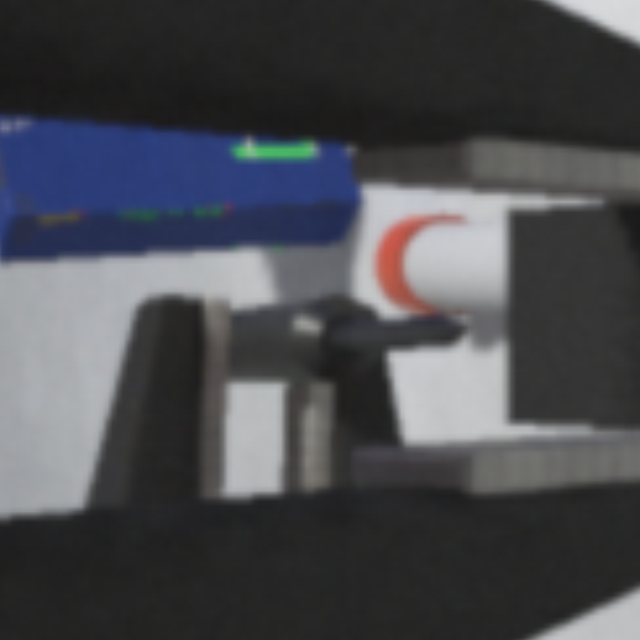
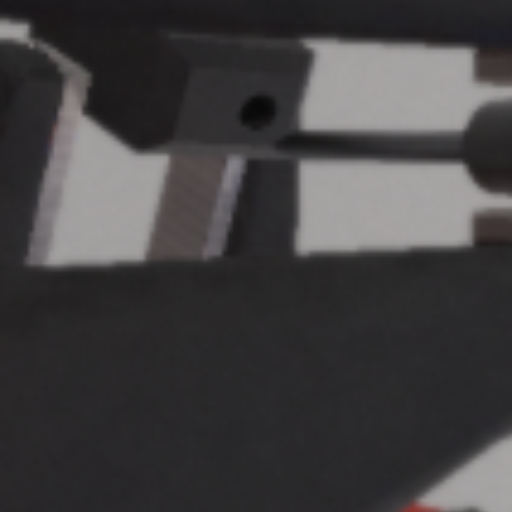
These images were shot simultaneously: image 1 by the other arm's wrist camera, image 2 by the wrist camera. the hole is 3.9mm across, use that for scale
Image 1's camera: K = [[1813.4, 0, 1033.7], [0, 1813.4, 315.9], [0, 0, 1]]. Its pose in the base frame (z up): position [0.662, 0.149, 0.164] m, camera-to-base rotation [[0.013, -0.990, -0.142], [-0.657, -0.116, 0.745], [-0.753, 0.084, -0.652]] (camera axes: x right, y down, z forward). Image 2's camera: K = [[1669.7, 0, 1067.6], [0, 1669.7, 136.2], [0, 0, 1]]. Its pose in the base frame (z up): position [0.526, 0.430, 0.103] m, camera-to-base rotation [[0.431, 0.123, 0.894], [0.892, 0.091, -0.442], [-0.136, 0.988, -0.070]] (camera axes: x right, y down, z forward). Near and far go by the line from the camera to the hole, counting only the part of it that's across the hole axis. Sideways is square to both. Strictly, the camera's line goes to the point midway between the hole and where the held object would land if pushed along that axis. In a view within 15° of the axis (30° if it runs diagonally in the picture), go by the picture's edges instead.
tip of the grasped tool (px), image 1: (466, 328)
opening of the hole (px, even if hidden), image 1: (546, 290)
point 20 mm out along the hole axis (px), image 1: (379, 292)
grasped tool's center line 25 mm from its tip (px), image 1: (372, 335)
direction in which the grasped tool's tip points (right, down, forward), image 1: [0.59, -0.03, -0.80]
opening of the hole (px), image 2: (258, 112)
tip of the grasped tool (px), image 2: (273, 146)
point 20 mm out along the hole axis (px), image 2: (366, 185)
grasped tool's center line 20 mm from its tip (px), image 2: (393, 146)
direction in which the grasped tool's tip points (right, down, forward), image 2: [-0.82, 0.00, 0.57]
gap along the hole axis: 8.6 mm
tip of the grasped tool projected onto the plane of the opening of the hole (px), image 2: (228, 115)
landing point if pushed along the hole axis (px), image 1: (540, 329)
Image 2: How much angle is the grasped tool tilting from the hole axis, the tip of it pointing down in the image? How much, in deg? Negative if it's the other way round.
17.5
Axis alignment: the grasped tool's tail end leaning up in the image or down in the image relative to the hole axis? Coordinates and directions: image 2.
up
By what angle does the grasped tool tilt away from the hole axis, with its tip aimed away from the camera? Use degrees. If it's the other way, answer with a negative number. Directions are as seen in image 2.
11.9
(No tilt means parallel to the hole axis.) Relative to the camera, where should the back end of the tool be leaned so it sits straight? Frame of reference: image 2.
Away from the camera
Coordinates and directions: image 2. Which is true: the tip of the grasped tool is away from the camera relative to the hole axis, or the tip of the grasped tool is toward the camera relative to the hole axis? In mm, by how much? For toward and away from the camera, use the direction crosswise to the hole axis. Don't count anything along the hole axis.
2.4 mm toward
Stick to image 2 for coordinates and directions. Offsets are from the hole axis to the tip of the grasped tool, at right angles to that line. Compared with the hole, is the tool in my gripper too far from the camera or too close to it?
It's too close to the camera.
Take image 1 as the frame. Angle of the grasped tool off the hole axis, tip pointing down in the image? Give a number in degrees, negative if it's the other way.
-1.9
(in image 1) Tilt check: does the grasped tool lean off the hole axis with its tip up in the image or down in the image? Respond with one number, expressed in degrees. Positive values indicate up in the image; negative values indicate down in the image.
1.9
